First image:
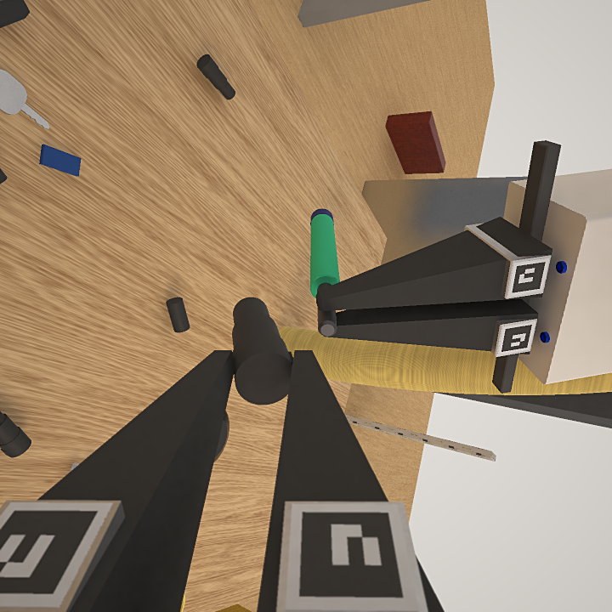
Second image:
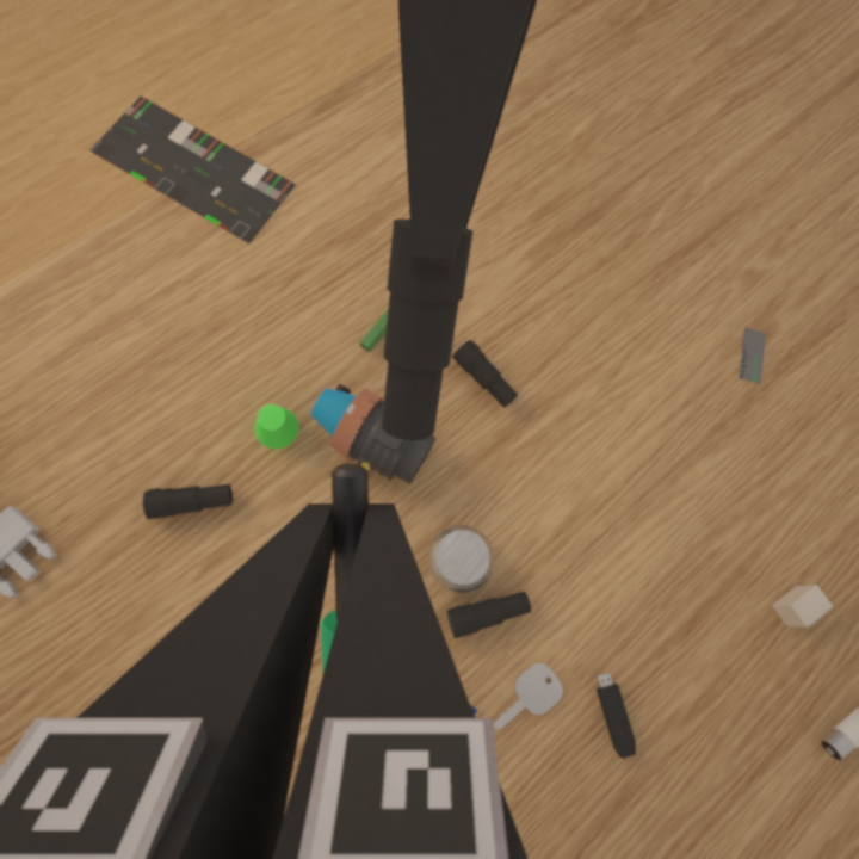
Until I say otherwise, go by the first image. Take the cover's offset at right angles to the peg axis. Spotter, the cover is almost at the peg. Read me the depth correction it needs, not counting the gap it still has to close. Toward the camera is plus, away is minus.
-6.4 mm

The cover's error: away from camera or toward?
Toward the camera.

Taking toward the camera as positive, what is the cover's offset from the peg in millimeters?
6.4 mm

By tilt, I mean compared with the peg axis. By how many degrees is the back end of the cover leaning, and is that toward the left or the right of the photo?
11°, toward the right.

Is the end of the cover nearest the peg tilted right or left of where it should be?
left

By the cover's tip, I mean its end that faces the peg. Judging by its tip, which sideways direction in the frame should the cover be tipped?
Right

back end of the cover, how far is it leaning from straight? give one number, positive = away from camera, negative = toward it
-9°

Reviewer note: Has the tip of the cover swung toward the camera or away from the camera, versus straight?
The tip has swung 9° away from the camera.

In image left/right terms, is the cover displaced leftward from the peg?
Yes

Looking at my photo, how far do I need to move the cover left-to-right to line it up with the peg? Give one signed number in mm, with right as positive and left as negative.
+31.4 mm

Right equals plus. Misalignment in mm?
-31.4 mm
